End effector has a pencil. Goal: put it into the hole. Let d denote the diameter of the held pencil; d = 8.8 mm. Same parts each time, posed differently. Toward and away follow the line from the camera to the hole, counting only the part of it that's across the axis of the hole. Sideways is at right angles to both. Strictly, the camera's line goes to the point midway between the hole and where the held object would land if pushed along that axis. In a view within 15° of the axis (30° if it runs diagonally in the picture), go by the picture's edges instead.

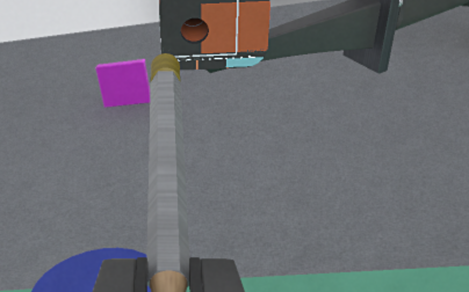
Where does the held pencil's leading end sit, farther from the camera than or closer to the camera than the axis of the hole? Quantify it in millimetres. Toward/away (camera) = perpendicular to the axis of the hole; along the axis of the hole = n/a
farther, 0.1 mm
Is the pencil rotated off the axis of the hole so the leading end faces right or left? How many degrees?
0.0°
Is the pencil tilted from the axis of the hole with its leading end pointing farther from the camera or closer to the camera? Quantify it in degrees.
0.0°
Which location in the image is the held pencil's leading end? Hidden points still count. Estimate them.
(165, 65)
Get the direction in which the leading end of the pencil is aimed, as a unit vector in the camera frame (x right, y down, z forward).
[0.00, -0.63, 0.77]
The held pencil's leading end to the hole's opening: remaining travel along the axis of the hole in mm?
22.0 mm

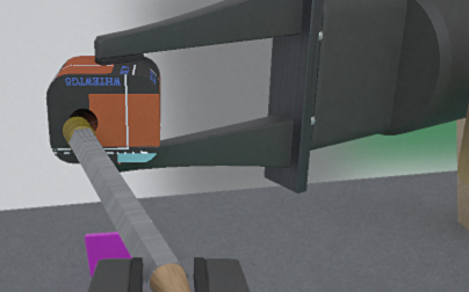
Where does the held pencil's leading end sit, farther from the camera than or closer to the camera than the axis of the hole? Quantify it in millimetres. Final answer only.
farther, 1.7 mm
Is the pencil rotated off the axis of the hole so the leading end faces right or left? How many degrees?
left, 18.0°
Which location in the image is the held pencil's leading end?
(75, 128)
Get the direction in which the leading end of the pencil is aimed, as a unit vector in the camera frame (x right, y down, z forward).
[-0.31, -0.41, 0.86]
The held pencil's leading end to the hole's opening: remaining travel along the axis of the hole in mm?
4.0 mm

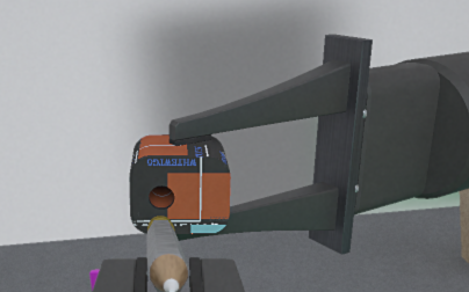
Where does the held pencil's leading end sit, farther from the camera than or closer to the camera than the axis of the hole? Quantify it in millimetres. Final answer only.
farther, 4.2 mm
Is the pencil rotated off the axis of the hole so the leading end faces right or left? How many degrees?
left, 1.2°
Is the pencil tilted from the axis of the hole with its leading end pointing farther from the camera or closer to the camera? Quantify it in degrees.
farther, 18.4°
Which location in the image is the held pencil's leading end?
(160, 228)
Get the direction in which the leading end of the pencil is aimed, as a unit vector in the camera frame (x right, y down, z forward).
[-0.02, -0.04, 1.00]
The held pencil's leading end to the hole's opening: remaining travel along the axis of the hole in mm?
17.9 mm

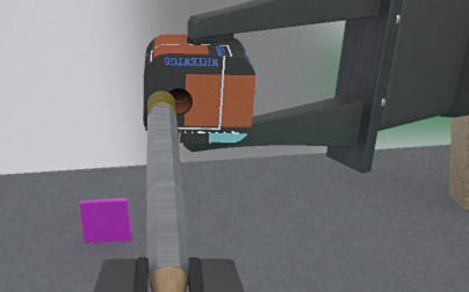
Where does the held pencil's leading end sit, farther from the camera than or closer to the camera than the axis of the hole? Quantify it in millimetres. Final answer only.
closer, 1.8 mm
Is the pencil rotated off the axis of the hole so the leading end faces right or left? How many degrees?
left, 0.8°
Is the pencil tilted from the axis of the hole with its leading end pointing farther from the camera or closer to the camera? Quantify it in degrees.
closer, 4.2°
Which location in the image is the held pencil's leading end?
(161, 102)
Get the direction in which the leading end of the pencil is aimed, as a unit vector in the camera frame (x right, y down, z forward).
[-0.01, -0.51, 0.86]
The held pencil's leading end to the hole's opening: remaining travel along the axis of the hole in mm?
5.5 mm

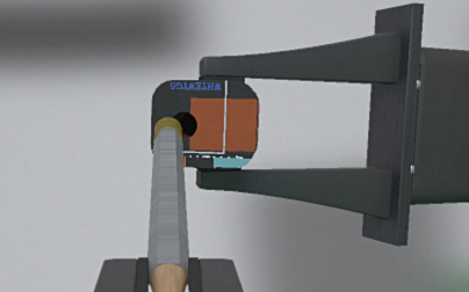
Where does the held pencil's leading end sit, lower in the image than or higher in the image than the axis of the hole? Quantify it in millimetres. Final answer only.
lower, 1.1 mm
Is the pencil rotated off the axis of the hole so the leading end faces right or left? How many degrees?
left, 9.0°
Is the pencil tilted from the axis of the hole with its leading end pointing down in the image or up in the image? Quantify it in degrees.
up, 17.9°
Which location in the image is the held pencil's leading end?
(168, 129)
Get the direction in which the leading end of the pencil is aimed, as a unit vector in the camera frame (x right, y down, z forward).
[0.01, -0.42, 0.91]
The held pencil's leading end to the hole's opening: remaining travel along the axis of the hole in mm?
Hard to tell when looking along the axis: about 0 to 16 mm. A side view would settle it.

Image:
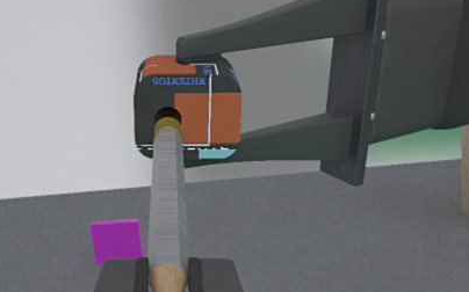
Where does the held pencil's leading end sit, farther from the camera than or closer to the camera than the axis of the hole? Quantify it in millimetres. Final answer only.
0.0 mm
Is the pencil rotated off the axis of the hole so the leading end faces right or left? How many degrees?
0.0°
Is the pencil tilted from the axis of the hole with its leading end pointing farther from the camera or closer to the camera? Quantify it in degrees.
0.0°
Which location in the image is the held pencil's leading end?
(168, 129)
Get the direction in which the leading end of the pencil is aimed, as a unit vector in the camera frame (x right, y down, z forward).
[0.01, -0.42, 0.91]
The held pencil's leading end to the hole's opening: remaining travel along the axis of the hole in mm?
9.5 mm

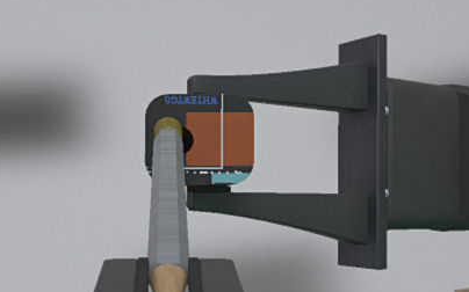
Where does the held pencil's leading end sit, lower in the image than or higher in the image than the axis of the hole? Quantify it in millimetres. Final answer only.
higher, 3.3 mm
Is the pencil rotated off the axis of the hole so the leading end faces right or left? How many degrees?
0.0°
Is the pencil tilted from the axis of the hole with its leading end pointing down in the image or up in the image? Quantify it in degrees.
up, 25.4°
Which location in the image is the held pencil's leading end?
(168, 129)
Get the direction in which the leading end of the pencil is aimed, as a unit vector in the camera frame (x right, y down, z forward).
[0.01, -0.42, 0.91]
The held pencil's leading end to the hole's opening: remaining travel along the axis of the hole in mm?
Hard to tell when looking along the axis: about 0 to 7 mm. A side view would settle it.

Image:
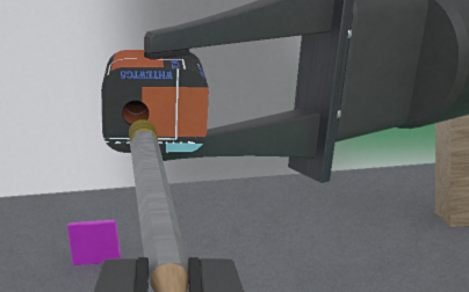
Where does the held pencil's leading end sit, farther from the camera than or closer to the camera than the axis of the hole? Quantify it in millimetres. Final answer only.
farther, 2.1 mm
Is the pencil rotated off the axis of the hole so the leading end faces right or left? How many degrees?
left, 3.9°
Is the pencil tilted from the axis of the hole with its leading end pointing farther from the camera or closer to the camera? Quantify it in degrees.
farther, 0.6°
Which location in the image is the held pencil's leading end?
(142, 131)
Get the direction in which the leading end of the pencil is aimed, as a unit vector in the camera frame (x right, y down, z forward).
[-0.08, -0.41, 0.91]
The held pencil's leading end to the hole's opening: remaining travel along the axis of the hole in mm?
12.5 mm
